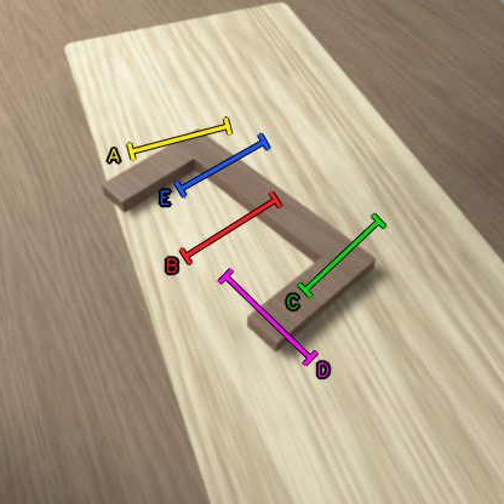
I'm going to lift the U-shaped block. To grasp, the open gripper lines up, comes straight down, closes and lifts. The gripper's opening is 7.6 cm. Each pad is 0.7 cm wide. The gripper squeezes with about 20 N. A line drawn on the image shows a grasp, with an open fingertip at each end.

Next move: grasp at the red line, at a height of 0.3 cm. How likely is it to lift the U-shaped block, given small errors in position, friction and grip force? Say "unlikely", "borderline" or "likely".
unlikely
